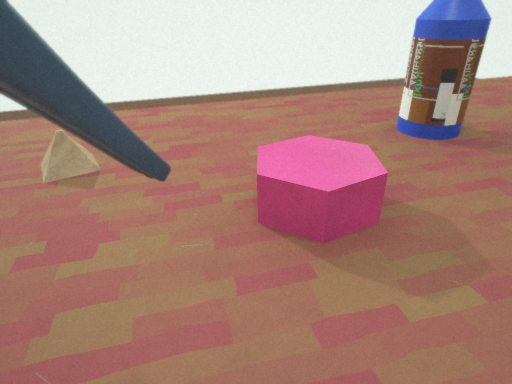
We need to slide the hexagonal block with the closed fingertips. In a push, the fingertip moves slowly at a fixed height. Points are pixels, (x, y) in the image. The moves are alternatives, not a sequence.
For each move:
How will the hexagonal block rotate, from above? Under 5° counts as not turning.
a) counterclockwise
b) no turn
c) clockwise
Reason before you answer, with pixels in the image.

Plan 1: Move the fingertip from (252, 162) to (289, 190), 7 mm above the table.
Center of mass: (315, 182)
Looking along the push, its line passes 11 mm right of the center of mass.
Pushing on the right turns it counterclockwise.
Answer: a

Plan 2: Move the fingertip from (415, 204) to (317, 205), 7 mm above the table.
Center of mass: (315, 182)
Looking along the push, its line passes 12 mm left of the center of mass.
Pushing on the left turns it clockwise.
Answer: c

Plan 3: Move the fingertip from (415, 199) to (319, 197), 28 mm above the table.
Center of mass: (315, 182)
Looking along the push, its line passes 39 mm left of the center of mass.
Pushing on the left turns it clockwise.
Answer: c

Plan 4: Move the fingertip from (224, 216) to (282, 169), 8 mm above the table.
Center of mass: (315, 182)
Looking along the push, its line passes 38 mm left of the center of mass.
Pushing on the left turns it clockwise.
Answer: c

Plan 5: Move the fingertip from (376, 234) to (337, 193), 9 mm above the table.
Center of mass: (315, 182)
Looking along the push, its line passes 15 mm right of the center of mass.
Pushing on the right turns it counterclockwise.
Answer: a
